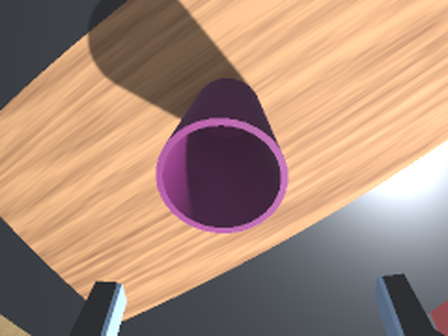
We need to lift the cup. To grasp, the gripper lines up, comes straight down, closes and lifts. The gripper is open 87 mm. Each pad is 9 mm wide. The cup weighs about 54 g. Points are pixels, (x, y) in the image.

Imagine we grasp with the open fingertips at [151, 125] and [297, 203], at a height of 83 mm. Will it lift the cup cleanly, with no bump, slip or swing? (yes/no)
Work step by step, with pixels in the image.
Way in: clear.
The fingers overlap it by 12 mm from their tips.
Width at the pads: 64 mm
Once gripped, the pads press on it head-on.
Weight: about 54 g
Center of mass: [225, 138], 4 mm horizontally from the middle of where it's gripped
The pads can hold that.
Answer: yes
